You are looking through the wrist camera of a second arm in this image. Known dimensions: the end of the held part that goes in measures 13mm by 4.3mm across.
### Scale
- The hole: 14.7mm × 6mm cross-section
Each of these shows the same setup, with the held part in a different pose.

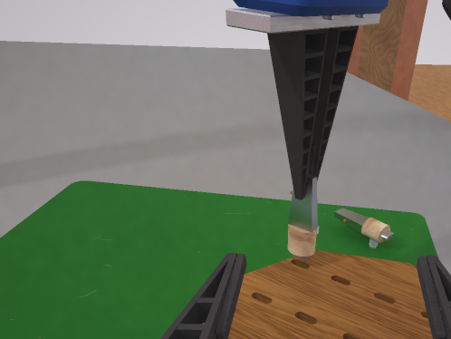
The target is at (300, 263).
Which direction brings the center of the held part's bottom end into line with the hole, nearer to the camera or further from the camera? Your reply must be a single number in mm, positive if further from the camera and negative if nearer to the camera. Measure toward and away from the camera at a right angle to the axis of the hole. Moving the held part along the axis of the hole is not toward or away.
0.0
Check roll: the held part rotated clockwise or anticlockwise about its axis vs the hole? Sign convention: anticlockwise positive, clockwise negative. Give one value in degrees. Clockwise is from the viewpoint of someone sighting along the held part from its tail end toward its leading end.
0
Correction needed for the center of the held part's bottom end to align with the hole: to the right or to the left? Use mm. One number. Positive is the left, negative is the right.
0.0
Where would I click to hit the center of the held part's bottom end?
(300, 257)

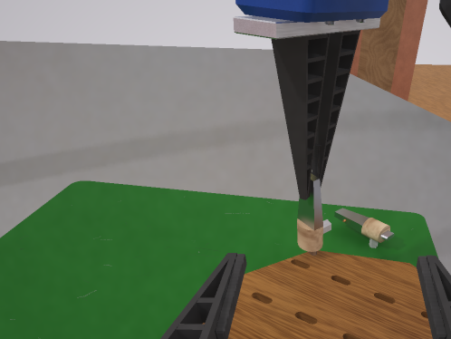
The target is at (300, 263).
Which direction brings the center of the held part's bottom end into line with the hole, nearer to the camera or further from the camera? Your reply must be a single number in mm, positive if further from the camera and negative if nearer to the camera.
-13.2
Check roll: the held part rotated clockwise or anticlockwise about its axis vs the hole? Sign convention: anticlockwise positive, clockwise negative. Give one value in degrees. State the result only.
-20
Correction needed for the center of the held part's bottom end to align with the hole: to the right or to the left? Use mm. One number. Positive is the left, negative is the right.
6.4
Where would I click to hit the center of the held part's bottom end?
(310, 251)

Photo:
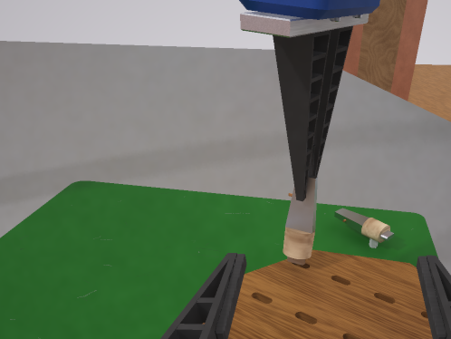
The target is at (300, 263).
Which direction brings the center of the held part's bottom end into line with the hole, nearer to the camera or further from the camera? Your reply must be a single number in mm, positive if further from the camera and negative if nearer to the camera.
5.5
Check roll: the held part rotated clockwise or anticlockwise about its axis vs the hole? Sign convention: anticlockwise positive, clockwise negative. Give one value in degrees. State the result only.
14
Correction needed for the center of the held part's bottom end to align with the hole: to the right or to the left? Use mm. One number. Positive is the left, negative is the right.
-3.1
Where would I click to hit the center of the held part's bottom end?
(295, 262)

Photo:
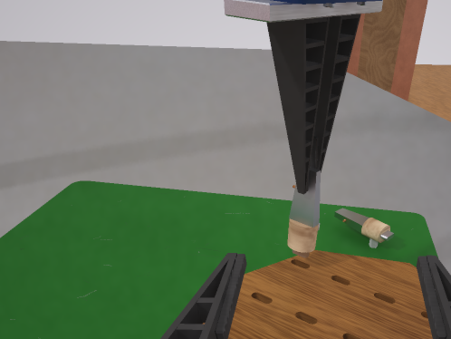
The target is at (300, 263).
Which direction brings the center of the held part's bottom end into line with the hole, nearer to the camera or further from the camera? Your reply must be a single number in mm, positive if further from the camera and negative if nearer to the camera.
3.1
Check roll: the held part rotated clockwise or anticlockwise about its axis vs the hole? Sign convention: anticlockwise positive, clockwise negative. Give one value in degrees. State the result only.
0
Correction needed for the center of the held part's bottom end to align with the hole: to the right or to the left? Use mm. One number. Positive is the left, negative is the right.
-0.5
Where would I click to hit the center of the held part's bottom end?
(300, 254)

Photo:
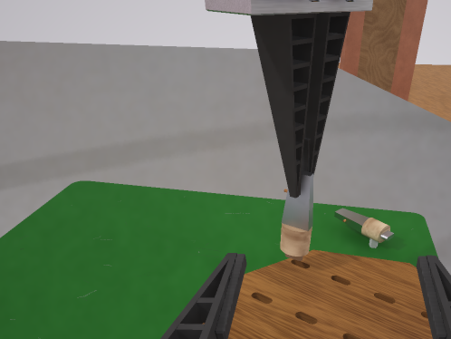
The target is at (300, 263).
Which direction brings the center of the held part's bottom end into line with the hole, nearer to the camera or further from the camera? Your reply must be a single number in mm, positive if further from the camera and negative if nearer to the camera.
8.8
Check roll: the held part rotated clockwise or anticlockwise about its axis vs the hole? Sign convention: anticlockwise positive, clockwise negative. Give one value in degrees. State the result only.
9
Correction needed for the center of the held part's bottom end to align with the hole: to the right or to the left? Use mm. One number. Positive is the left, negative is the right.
-4.8
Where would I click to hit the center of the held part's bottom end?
(293, 257)

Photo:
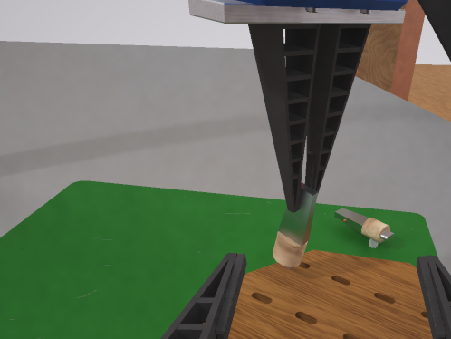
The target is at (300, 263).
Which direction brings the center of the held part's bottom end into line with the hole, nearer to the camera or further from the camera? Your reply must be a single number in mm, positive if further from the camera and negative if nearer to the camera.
16.5
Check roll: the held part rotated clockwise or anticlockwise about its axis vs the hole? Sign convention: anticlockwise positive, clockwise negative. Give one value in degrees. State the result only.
-1
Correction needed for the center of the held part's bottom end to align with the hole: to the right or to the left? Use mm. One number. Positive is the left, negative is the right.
-10.5
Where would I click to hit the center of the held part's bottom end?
(284, 264)

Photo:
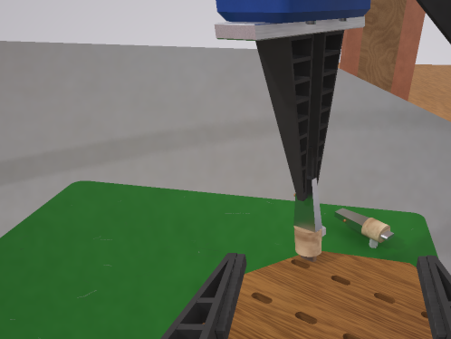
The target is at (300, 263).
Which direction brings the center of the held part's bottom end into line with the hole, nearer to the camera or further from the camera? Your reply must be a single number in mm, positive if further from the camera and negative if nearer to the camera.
-5.8
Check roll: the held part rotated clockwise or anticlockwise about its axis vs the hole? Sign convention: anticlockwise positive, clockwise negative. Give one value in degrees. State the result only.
-5
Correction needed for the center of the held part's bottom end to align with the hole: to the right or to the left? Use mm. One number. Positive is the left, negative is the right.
5.7
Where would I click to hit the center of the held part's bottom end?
(308, 258)

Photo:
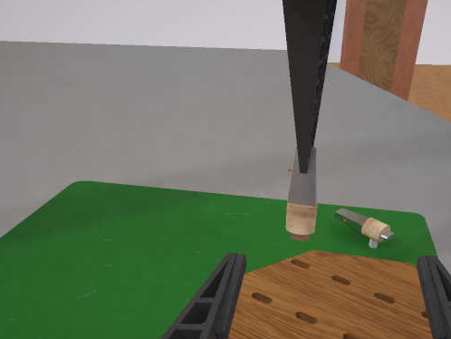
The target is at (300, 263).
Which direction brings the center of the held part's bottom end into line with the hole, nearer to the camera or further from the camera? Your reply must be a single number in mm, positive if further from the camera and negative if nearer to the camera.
-1.0
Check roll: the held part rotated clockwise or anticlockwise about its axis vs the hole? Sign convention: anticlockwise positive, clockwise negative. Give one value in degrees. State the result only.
22
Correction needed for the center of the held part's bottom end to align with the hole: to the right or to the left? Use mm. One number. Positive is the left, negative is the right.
-1.6
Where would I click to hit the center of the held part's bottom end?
(299, 238)
